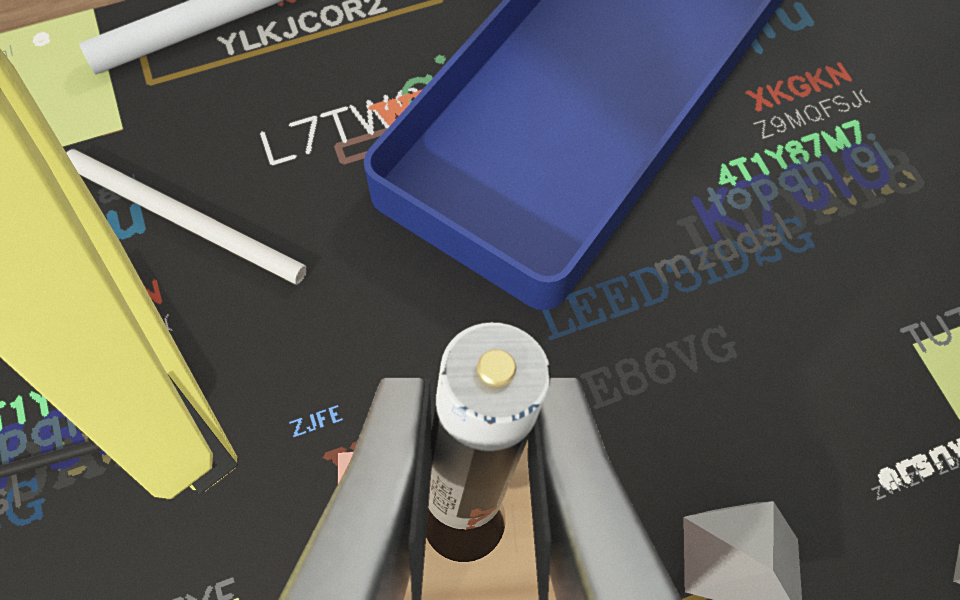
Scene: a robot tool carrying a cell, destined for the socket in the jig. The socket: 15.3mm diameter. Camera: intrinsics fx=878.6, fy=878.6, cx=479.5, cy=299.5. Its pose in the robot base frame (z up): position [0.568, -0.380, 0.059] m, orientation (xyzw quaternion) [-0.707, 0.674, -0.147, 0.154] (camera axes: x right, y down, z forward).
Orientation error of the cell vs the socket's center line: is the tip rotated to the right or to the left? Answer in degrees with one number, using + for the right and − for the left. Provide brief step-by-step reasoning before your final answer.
Tip at x=463, y=489
50 mm back along its center line: x=496, y=370
If it were straight, that would be at x=457, y=403
The difference has a component of 39.0 px to the right
At about 7.84 px/mm, that's 39.0 / 7.84 = 5.0 mm
Its tail end leans asin(5.0 / 50) = 6° that way, so its tip points to the left
=> -6
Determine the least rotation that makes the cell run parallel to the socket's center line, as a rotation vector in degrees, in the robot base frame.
[-5, -6, 0]
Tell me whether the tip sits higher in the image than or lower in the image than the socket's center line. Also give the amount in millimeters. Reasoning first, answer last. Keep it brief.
Tip at x=463, y=489, socket at x=464, y=519
Gap along the axis ≈ 6.9 mm
Pushed straight in, it lands at x=464, y=498
Its miss has a component of 21.2 px toward the top of the picture
Scale that way ≈ 5.47 px/mm
Offset = 21.2 / 5.47 = 3.9 mm
=> 3.9 mm higher
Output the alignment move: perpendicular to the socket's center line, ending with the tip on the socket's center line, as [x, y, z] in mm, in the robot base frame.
[-3.9, -0.2, 0.0]
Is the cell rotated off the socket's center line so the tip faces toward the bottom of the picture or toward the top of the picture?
down
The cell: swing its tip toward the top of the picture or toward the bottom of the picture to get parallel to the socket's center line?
up
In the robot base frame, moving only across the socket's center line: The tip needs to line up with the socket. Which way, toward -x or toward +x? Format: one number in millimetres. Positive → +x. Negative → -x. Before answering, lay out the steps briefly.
Move to the right ≈ 0.0 mm, along [0.05, -1.00, 0.00]
Move toward the bottom of the picture ≈ 3.9 mm, along [-1.00, -0.05, 0.00]
x: 0.0 × 0.05 + 3.9 × -1.0 = -3.9 mm
=> -3.9
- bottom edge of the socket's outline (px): x=463, y=562
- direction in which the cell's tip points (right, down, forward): [-0.10, 0.50, 0.86]
